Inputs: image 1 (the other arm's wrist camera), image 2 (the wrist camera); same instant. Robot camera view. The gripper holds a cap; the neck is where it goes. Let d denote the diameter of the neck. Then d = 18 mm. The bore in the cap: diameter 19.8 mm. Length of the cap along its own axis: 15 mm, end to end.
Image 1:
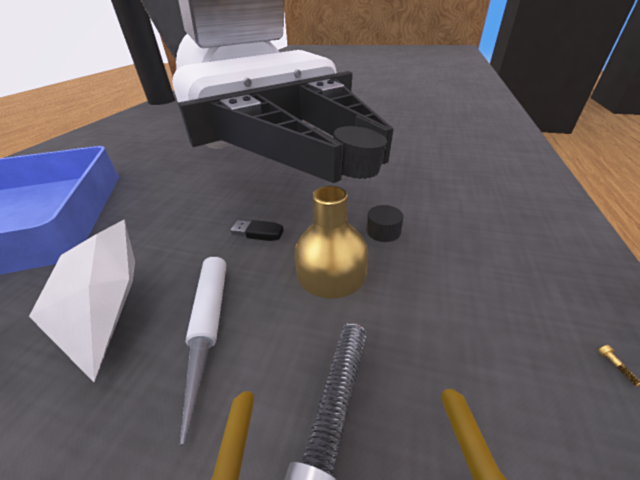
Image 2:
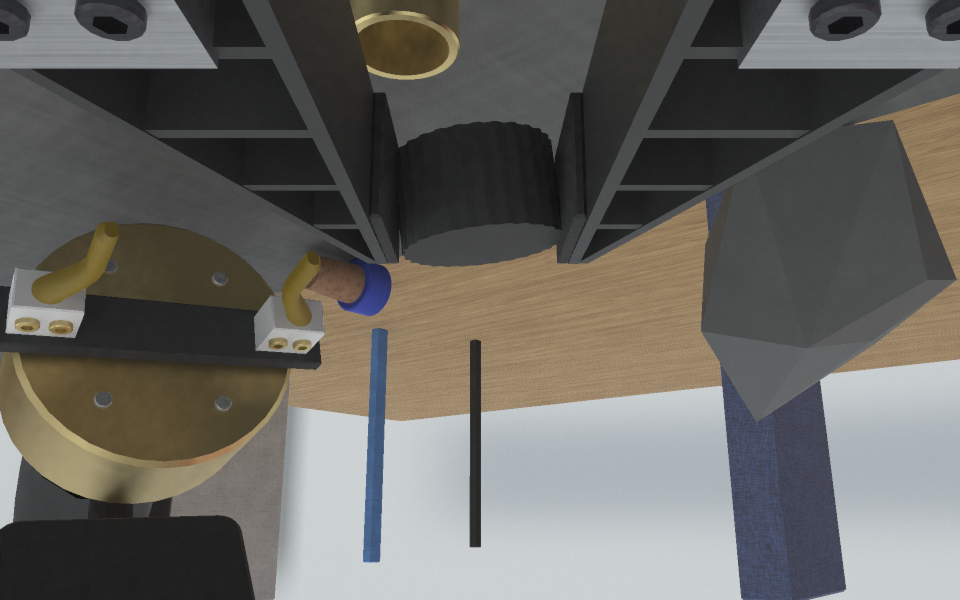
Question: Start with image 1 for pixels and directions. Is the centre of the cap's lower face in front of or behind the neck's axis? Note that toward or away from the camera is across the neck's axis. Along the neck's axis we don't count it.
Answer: behind
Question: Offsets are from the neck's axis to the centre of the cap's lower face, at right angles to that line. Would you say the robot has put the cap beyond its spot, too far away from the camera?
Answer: Yes
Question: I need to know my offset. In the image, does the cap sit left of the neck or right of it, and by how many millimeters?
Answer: Right of it, 12.3 mm
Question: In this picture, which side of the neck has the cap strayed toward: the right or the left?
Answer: It has strayed toward the right.
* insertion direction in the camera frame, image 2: [0.00, -0.96, 0.28]
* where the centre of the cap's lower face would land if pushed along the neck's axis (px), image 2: (472, 71)
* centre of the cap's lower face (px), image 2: (472, 154)
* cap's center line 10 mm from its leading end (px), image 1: (358, 146)
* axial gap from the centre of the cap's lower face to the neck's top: 14.8 mm
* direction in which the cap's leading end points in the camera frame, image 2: [-0.12, -0.98, 0.18]
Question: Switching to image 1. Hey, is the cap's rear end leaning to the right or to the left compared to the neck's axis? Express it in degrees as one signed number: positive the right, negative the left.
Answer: 9
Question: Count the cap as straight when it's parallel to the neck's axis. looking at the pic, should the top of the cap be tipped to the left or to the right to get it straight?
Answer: left
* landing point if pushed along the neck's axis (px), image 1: (353, 192)
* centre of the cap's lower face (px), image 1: (354, 166)
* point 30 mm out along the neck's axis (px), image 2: (396, 231)
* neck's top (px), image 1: (329, 193)
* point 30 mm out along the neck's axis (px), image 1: (328, 137)
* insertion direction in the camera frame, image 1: [0.03, 0.78, 0.62]
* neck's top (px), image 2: (401, 49)
